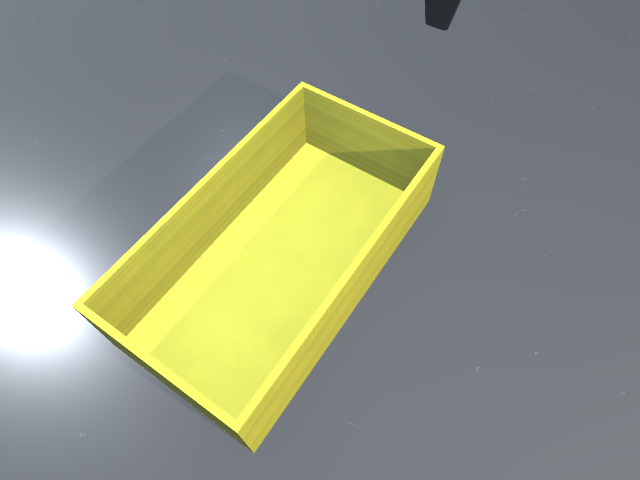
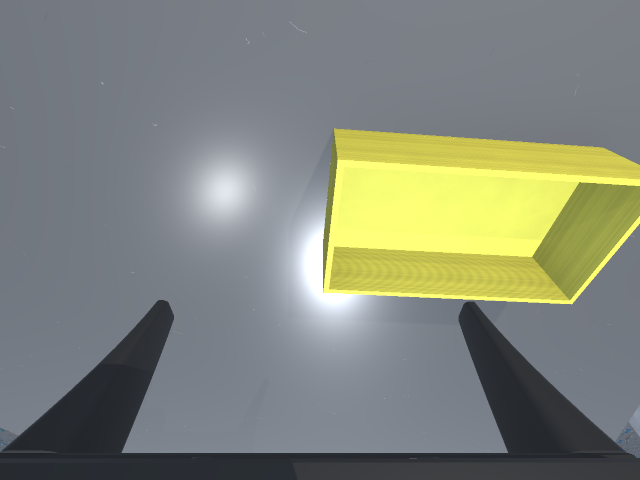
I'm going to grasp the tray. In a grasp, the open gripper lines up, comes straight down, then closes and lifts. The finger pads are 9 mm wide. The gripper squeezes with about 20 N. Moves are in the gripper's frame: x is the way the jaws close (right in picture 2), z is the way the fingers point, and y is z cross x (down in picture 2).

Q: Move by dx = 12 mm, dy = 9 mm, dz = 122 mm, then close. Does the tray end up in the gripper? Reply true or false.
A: true

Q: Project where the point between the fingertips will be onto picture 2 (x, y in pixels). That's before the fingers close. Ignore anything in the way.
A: (335, 172)

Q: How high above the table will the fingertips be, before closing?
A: 33 mm
